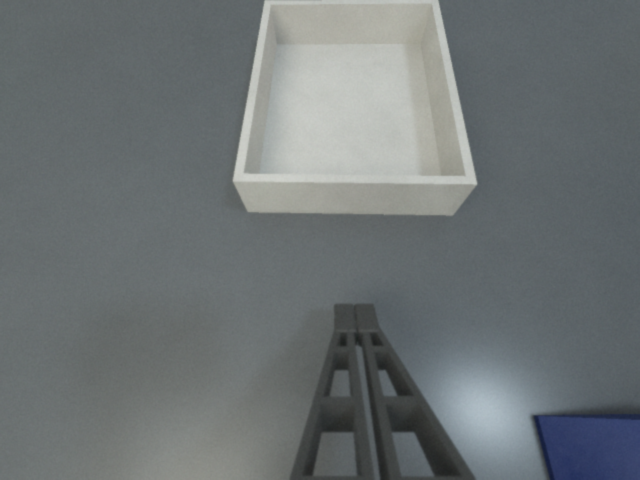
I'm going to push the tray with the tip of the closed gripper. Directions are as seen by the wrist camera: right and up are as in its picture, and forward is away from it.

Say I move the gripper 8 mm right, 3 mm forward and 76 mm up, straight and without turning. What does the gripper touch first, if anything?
Nothing
